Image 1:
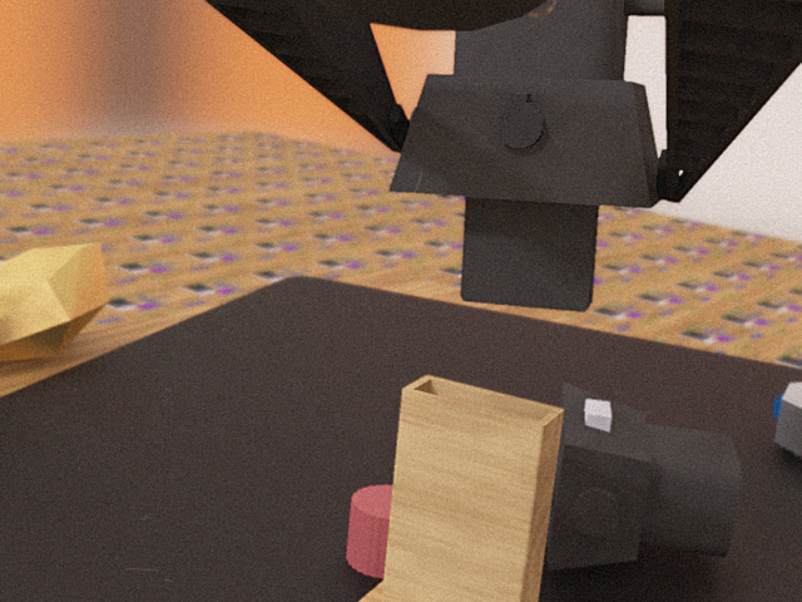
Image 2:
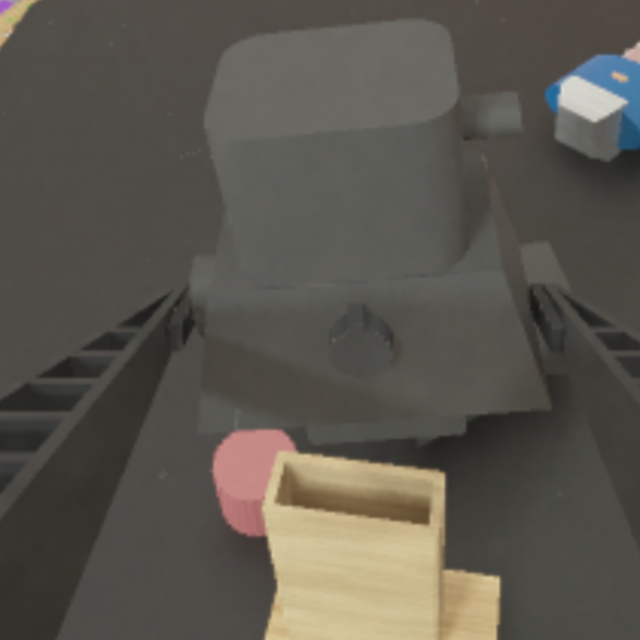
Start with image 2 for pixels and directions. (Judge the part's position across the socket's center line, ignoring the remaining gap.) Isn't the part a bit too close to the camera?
Yes
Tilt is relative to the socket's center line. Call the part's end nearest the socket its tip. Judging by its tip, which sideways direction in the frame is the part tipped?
Right
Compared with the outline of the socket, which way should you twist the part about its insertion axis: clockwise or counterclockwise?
Twist it clockwise.
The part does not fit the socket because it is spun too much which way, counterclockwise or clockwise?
counterclockwise
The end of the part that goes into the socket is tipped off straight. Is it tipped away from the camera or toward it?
toward
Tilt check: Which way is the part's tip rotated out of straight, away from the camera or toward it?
The tip is rotated 5° toward the camera.
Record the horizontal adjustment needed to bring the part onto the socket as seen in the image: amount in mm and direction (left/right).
7.8 mm left
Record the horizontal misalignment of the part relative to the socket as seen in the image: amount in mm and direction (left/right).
7.8 mm right
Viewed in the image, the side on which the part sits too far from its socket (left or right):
Right
